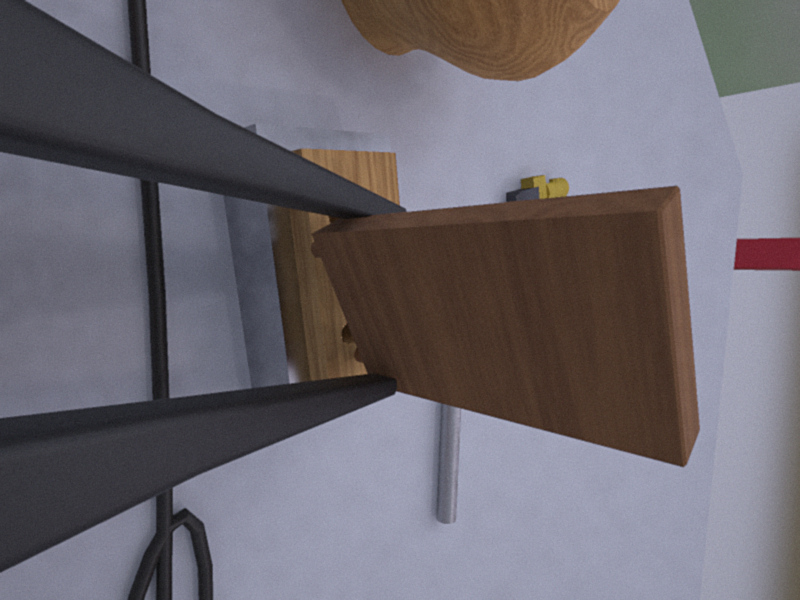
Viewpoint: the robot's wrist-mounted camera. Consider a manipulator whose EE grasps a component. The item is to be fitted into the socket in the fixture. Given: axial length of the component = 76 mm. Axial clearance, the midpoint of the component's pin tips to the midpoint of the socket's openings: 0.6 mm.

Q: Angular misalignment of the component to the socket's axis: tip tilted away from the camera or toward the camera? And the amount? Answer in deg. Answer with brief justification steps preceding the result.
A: If it were straight, the component would be seen about 41° from end-on
It's seen about 39° from end-on
Its rear end leans 41 - 39 = 2° toward the camera, so its tip points away from the camera
Answer: away, 2°
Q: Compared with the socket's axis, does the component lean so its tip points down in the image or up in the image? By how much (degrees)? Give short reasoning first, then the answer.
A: Tip at (338, 303)
50 mm back along its center line: (518, 321)
If it were straight, that would be at (523, 321)
The difference has a component of 0.1 px up in the image
At about 5.64 px/mm, that's 0.1 / 5.64 = 0.0 mm
Its rear end leans asin(0.0 / 50) = 0° that way
Answer: 0°
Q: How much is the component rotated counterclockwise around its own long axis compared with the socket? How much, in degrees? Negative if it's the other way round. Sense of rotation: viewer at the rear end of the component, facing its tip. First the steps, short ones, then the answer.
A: Across its tip, its midline runs from (313, 240) to (361, 360)
Matched to the socket, that would run from (331, 234) to (346, 369)
So it's rolled about 18° counterclockwise
Answer: 18
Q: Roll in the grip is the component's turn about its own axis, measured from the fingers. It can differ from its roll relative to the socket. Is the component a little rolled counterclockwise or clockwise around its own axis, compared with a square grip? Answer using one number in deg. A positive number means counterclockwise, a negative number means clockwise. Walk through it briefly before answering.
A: Across its tip, its midline runs from (313, 240) to (361, 360)
Square in the fingers, that would run from (342, 235) to (335, 371)
So it's rolled about 31° counterclockwise
Answer: 31
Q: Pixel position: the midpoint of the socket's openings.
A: (344, 276)
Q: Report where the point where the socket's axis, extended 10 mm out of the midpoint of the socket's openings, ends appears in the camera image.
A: (372, 277)
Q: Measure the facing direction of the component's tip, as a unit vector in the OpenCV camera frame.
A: [-0.71, -0.05, 0.70]
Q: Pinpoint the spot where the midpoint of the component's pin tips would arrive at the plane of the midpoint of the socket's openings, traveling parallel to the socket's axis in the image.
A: (337, 303)
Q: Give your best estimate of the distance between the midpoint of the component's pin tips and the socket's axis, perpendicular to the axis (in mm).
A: 7.2 mm
